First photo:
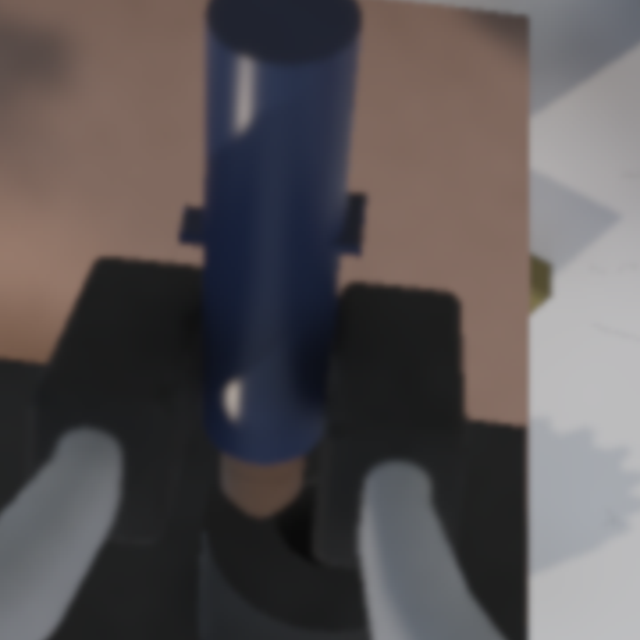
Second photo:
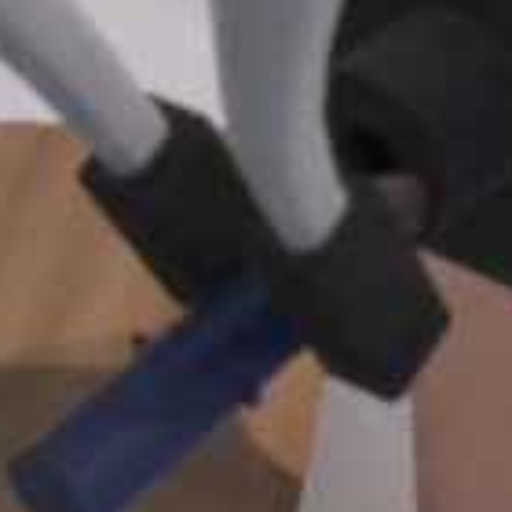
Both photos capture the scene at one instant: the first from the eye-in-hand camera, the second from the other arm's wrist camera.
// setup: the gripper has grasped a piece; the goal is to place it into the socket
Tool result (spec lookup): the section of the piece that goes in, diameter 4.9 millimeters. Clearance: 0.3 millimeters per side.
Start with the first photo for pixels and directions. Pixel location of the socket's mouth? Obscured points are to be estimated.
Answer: x=325, y=521

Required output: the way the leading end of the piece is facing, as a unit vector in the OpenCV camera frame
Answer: [-0.04, 0.74, 0.67]

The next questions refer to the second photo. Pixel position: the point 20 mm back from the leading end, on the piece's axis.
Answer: x=230, y=344

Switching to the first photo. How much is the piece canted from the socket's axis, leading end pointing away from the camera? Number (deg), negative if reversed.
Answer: -2

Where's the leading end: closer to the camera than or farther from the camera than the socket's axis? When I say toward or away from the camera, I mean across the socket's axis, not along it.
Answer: farther

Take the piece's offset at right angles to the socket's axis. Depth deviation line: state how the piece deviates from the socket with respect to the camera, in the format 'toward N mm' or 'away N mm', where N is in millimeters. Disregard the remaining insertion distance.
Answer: away 0.7 mm

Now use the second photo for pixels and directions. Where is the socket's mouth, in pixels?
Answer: x=369, y=160

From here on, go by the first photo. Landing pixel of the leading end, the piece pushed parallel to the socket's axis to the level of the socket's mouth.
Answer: x=259, y=500

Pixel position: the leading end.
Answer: x=260, y=498

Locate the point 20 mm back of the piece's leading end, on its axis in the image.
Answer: x=271, y=272

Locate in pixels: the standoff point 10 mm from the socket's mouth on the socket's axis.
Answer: x=341, y=423

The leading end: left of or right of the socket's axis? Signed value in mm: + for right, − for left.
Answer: -4.0

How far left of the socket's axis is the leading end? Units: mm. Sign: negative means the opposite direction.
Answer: 4.0

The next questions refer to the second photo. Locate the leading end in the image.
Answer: x=410, y=190

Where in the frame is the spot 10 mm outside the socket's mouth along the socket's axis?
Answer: x=277, y=226

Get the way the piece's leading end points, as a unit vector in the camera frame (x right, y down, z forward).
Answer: [0.58, -0.59, 0.56]

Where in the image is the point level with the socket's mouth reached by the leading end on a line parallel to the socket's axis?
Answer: x=412, y=188
